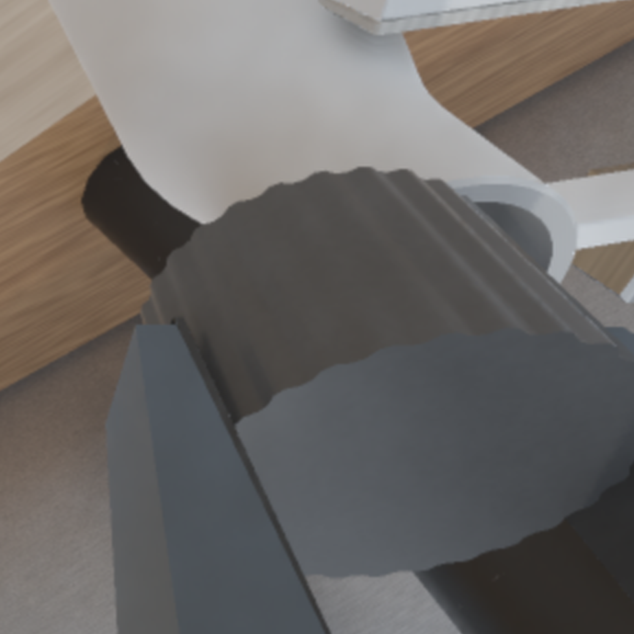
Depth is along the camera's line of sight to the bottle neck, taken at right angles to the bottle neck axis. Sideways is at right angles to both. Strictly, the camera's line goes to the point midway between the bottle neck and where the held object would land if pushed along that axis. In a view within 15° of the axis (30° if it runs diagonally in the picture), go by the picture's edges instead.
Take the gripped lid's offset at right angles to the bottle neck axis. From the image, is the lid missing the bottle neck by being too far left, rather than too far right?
Yes

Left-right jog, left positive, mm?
-9 mm

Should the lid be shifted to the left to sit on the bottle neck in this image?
No

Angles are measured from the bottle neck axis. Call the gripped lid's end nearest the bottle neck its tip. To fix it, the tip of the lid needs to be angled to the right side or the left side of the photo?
It needs to be angled to the left side.

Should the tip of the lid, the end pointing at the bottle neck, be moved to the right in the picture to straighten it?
No

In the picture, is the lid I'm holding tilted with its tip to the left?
No
